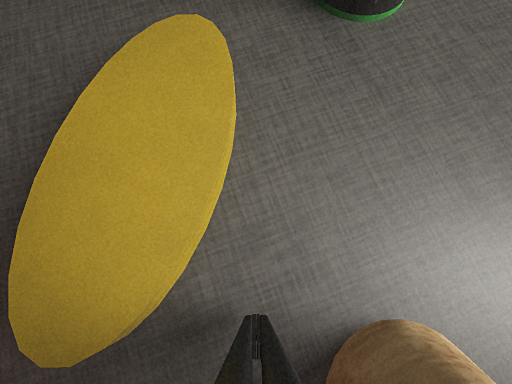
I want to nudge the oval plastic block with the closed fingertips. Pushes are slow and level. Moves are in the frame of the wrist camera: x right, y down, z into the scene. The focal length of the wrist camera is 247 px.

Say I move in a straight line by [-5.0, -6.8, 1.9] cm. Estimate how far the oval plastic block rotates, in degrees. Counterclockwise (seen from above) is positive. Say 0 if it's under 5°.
0
